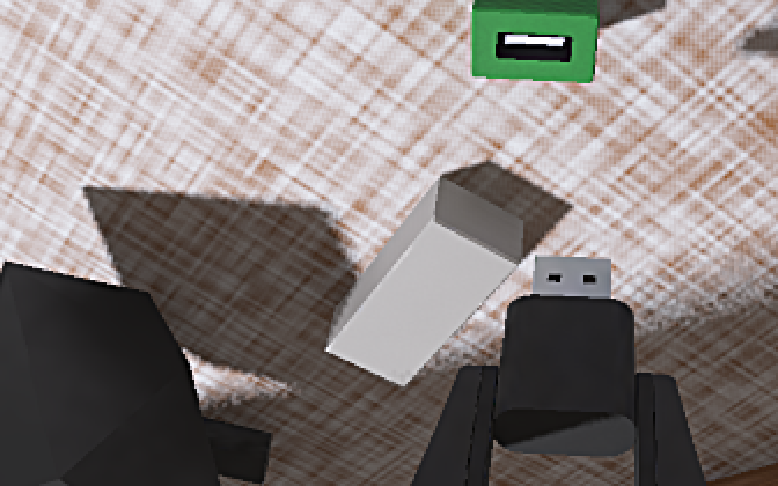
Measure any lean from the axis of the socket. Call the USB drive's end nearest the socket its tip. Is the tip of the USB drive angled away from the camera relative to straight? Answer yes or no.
yes
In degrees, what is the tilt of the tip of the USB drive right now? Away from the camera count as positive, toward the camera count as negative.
+5°
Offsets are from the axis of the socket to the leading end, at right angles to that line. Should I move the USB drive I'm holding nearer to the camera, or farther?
I should move it nearer.
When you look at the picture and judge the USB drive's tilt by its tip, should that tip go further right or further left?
The tip should go further left.
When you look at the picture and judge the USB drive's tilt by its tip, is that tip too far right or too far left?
The tip is too far right.
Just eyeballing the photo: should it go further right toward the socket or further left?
It should go further left.
